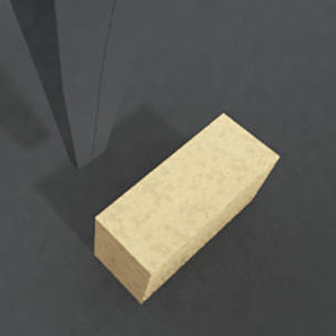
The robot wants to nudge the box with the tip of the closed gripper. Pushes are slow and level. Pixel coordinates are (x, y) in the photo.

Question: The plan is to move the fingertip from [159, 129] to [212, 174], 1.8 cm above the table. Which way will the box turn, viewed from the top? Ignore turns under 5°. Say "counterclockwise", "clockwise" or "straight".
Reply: clockwise
